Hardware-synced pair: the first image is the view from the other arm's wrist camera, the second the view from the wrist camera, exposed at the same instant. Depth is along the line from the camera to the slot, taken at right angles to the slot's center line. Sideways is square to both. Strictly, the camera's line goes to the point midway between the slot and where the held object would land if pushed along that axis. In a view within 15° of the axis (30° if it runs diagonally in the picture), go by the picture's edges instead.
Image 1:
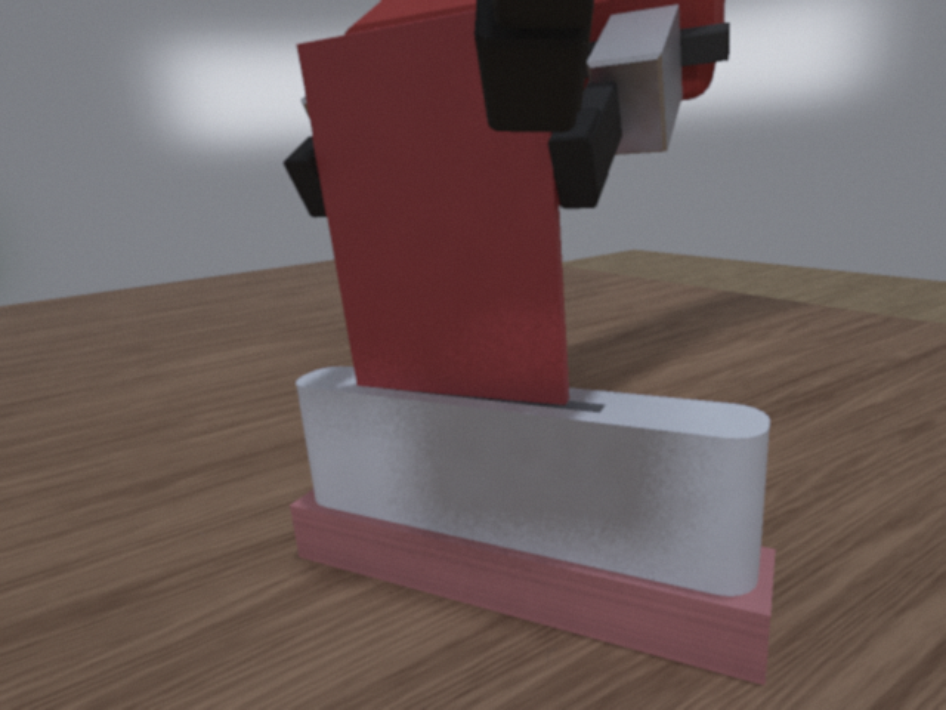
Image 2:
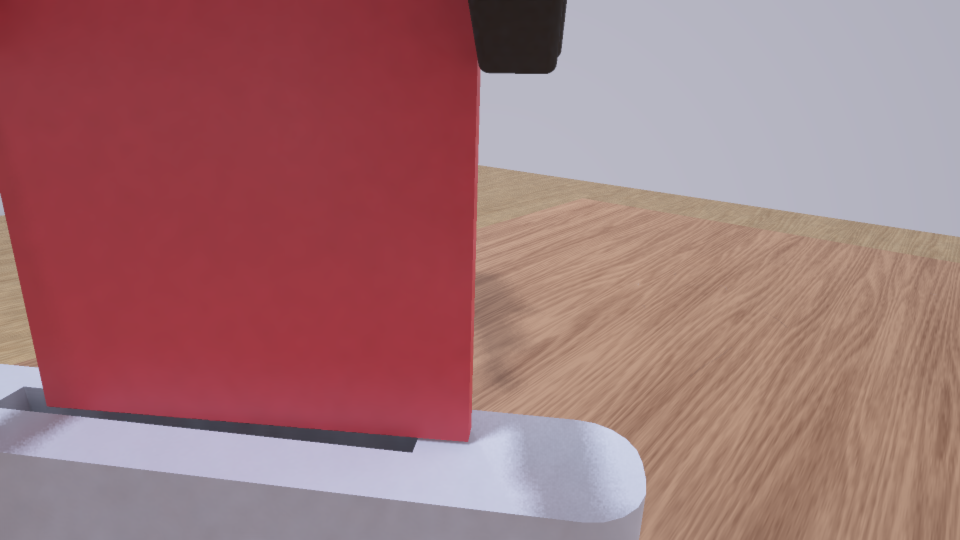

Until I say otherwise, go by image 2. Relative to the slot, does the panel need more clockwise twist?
Yes.
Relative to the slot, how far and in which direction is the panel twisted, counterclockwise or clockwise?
It's twisted 2° counterclockwise.
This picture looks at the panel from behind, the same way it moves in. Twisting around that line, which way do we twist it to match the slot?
Clockwise.
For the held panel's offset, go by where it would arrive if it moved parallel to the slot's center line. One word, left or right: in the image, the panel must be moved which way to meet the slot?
left
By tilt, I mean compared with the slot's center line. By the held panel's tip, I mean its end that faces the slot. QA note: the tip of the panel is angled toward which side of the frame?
Left
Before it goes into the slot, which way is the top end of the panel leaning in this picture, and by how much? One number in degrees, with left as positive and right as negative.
-2°
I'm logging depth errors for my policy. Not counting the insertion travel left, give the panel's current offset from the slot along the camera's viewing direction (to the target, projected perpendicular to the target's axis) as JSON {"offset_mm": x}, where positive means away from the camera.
{"offset_mm": -4.5}
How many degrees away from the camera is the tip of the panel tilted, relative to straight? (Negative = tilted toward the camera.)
-3°
